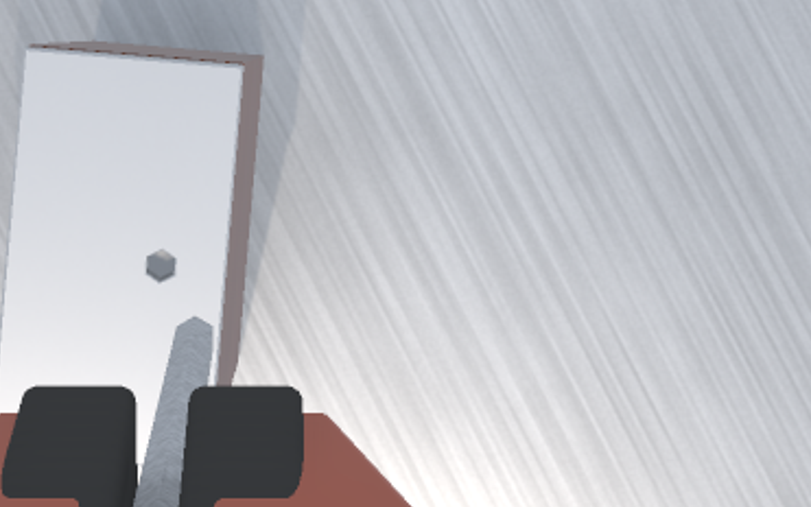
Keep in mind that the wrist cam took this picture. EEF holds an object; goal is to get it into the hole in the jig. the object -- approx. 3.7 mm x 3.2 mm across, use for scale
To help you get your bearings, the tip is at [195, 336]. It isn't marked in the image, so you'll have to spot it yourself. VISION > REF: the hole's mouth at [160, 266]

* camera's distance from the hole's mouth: 24.0 cm
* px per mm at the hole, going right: 7.8
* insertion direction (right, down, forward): [-0.04, 0.03, 1.00]
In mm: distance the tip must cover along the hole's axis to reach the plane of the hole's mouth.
Unclear when looking along the axis: about 61 to 86 mm. A side view would help.
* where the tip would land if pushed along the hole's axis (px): [196, 232]
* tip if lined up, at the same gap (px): [142, 386]
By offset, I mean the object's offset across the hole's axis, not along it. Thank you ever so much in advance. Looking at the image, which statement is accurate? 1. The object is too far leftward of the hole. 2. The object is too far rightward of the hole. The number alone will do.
2
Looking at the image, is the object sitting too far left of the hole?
No
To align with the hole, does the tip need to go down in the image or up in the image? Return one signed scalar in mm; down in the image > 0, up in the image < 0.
+4.3
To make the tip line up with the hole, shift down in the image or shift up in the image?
down
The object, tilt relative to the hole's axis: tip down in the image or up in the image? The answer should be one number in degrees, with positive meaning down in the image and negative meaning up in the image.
-2
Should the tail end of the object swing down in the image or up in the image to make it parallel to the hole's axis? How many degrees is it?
up, 2°
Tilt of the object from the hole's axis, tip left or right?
right
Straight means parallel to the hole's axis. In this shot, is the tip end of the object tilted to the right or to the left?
It's tilted to the right.
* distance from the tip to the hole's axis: 6.2 mm
